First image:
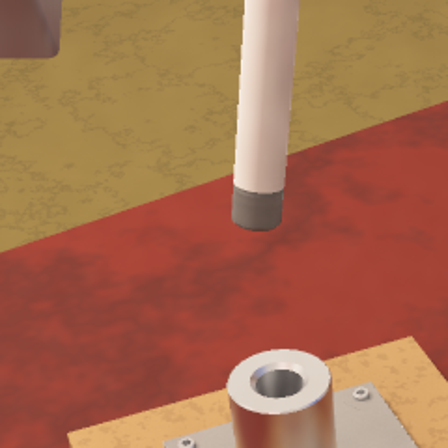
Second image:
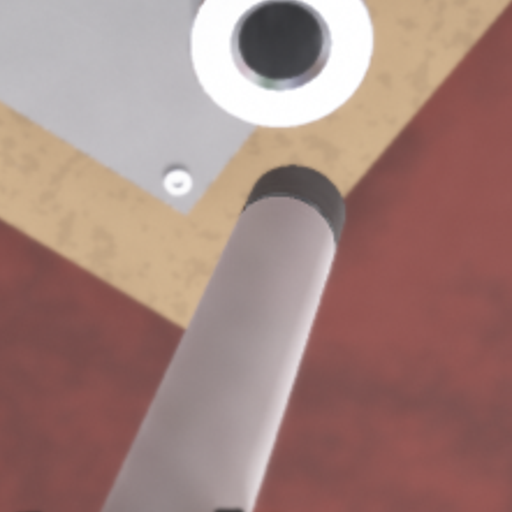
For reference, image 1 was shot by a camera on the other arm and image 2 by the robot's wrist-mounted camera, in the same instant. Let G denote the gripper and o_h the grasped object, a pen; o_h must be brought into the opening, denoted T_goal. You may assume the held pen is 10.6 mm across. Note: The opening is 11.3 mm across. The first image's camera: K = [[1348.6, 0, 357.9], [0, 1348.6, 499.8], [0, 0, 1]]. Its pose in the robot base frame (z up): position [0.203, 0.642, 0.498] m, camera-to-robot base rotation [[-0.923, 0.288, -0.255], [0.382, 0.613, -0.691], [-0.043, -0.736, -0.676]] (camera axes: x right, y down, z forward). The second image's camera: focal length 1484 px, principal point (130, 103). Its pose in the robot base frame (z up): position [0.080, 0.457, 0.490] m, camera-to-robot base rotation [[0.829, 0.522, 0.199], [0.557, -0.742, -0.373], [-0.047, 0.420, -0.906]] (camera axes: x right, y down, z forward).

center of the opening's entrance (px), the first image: (279, 379)
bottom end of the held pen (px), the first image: (256, 223)
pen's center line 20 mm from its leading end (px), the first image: (262, 131)
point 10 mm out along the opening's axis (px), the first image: (275, 344)
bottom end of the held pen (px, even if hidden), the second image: (298, 205)
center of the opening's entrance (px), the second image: (280, 45)
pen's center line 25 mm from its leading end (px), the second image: (252, 321)
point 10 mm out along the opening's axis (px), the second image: (284, 75)
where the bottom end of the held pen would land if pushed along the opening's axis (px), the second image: (281, 57)
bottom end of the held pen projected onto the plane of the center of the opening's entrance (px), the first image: (272, 377)
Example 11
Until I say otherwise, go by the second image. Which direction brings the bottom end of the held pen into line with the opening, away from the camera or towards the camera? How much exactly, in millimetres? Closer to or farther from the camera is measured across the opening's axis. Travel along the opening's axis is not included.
1.8 mm towards
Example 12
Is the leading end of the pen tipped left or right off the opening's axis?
right
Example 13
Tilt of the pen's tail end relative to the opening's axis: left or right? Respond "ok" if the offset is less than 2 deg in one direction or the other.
left
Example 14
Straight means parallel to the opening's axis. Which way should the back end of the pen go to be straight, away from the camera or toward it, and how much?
Away from the camera, 4 degrees.
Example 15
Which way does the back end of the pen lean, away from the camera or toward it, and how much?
Toward the camera, 4 degrees.
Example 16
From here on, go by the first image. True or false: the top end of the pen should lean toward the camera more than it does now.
True
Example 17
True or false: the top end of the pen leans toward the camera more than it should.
False
